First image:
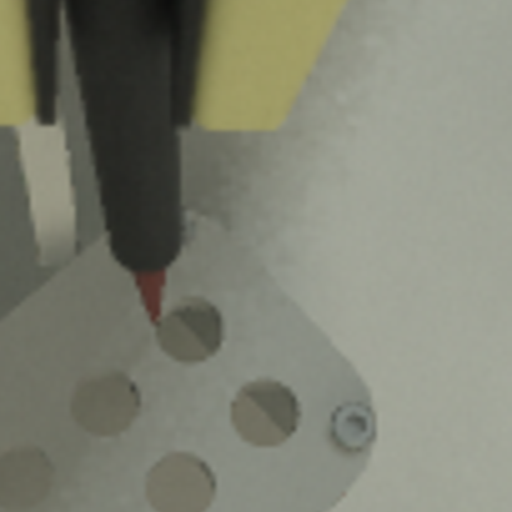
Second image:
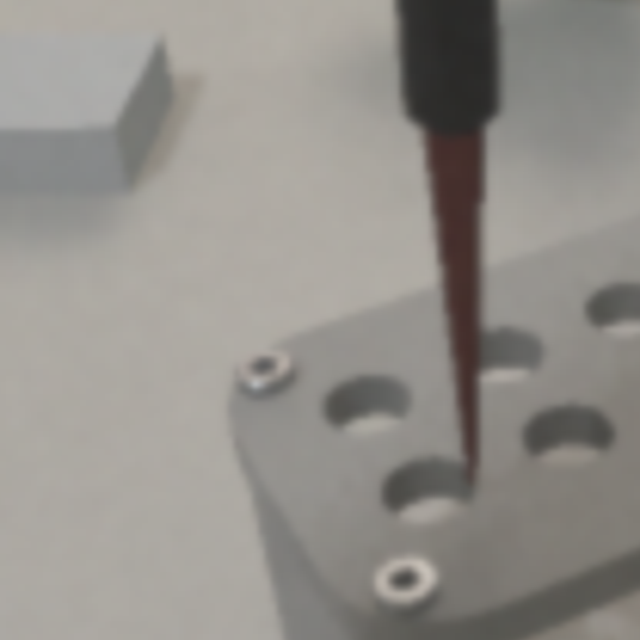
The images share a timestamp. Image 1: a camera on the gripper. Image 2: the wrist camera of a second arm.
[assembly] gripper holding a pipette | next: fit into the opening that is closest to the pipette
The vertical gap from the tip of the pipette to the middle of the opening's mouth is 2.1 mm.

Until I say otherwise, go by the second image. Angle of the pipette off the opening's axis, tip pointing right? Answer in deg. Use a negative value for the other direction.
-3

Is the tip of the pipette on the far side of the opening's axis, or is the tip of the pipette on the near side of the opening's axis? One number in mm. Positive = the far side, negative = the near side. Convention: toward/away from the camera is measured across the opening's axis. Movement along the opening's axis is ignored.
-2.2

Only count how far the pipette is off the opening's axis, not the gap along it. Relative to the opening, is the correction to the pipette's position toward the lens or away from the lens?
Away from the lens
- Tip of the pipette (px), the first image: (154, 320)
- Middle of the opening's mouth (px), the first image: (189, 329)
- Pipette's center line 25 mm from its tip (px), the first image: (149, 270)
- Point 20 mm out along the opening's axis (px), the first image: (196, 286)
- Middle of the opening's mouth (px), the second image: (428, 488)
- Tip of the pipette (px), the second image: (472, 481)
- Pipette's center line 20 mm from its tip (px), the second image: (462, 298)
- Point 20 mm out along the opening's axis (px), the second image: (403, 312)
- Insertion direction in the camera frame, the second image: [0.04, 0.78, 0.62]
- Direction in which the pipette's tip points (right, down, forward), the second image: [-0.01, 0.80, 0.60]
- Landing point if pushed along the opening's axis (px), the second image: (474, 498)
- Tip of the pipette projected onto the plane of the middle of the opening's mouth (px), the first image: (154, 325)

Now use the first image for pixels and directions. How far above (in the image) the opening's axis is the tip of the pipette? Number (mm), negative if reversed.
+0.6
